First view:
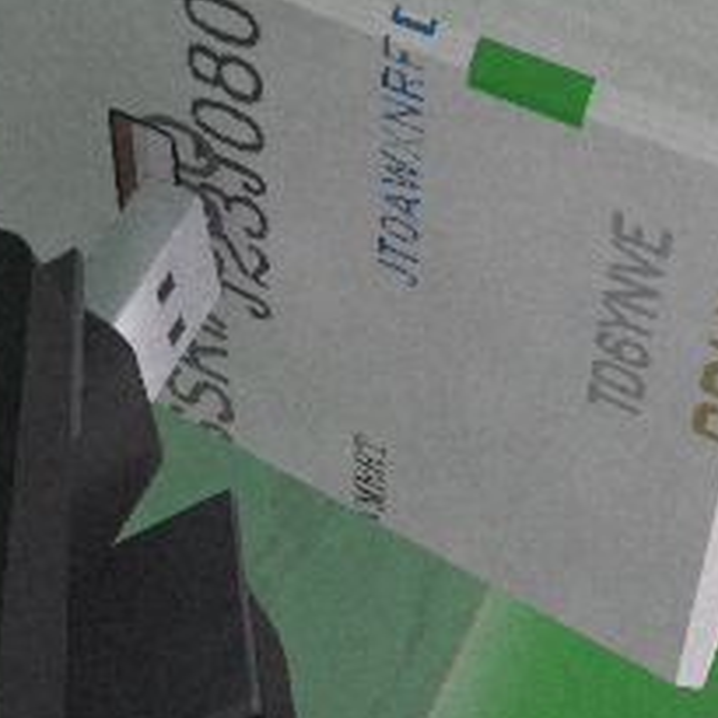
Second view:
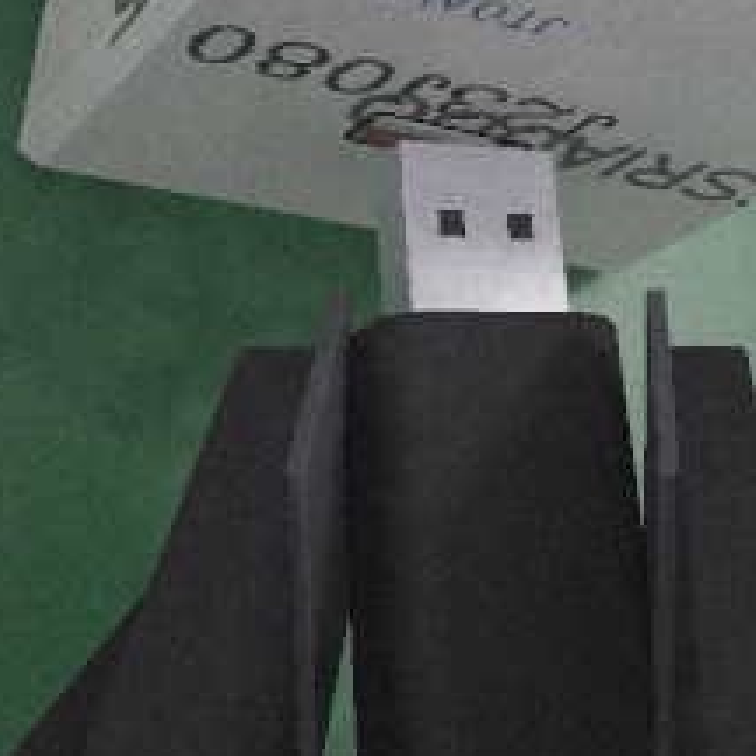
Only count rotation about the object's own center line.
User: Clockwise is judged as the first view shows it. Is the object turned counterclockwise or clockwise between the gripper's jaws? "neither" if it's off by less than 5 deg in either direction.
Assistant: clockwise

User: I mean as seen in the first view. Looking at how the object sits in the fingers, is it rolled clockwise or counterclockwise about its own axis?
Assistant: clockwise

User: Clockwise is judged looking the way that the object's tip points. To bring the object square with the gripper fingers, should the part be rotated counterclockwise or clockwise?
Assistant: counterclockwise

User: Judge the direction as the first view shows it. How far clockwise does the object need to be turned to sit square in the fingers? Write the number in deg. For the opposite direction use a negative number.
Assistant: -32
